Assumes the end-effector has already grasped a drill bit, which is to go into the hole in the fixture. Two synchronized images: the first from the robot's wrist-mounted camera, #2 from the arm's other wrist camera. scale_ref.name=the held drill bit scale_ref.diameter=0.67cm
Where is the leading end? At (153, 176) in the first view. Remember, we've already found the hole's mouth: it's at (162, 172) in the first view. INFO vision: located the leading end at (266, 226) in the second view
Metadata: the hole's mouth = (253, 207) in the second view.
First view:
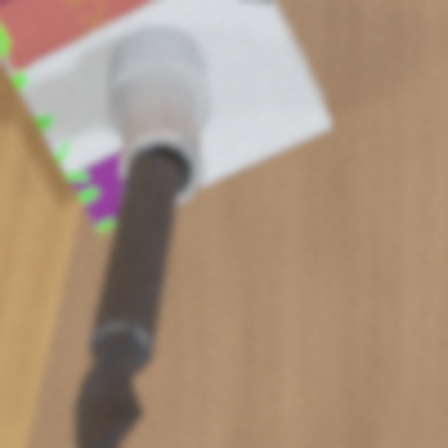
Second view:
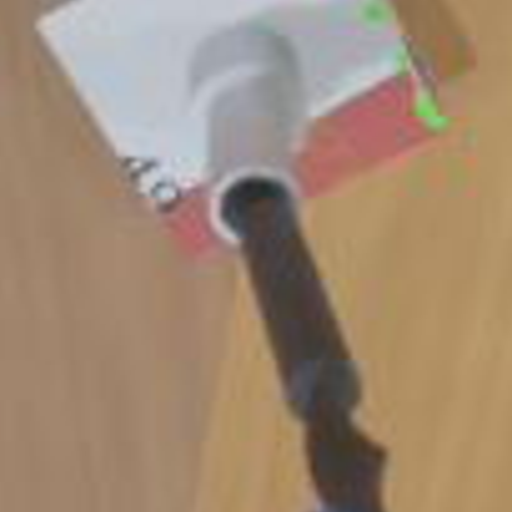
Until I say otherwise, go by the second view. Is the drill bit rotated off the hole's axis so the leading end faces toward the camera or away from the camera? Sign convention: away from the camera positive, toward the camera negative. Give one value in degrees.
+4
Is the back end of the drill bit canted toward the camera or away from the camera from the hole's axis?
toward
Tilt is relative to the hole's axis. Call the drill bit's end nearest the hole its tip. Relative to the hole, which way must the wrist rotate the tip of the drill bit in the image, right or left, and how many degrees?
Right, 6 degrees
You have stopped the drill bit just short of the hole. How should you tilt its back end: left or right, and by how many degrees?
Left, 6°
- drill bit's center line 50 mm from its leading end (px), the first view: (106, 427)
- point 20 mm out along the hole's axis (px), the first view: (166, 245)
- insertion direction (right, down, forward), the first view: [0.09, -0.35, 0.93]
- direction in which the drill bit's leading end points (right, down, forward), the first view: [0.19, -0.41, 0.89]
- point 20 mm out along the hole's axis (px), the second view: (260, 302)
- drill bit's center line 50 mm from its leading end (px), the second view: (350, 470)
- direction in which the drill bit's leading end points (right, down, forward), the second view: [-0.13, -0.30, 0.94]
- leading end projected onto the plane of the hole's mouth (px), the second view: (265, 213)
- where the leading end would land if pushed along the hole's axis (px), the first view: (152, 166)
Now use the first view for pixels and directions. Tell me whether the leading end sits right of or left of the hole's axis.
left
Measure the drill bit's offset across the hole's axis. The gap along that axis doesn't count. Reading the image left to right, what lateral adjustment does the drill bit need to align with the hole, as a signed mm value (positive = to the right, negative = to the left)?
+1.2 mm
